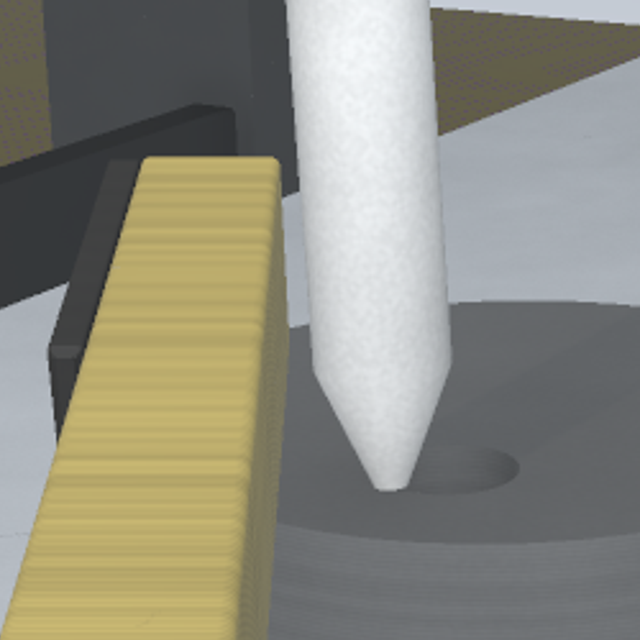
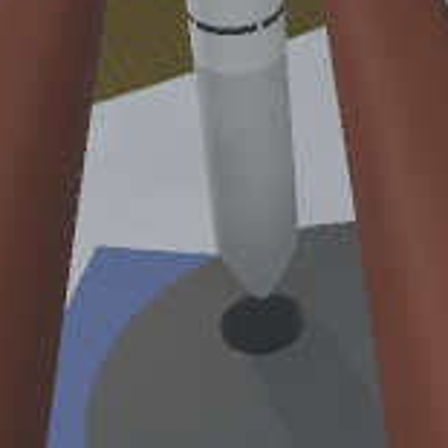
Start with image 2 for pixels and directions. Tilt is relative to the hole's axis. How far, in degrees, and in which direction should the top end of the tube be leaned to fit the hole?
4° to the left
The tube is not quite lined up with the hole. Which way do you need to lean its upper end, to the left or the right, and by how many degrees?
To the left, 4°
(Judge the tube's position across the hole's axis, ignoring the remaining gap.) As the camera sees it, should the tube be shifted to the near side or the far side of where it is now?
the near side
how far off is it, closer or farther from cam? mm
farther, 7.8 mm
